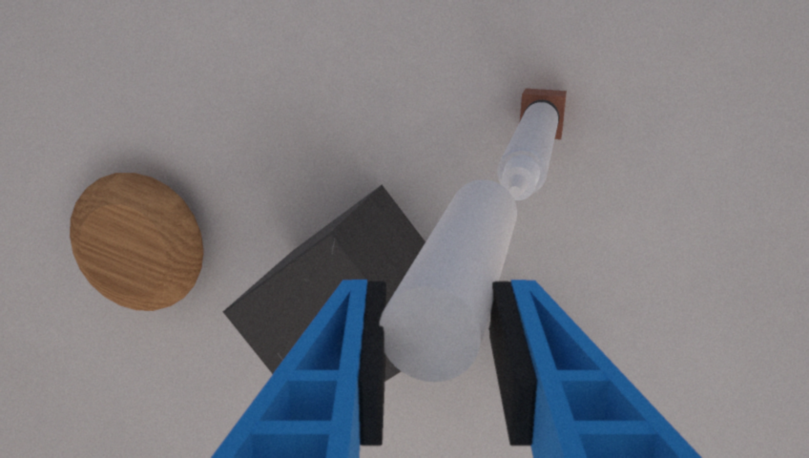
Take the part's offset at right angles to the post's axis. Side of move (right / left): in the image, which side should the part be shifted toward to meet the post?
Right
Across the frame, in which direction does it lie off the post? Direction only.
left
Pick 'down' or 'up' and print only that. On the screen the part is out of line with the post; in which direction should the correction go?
down
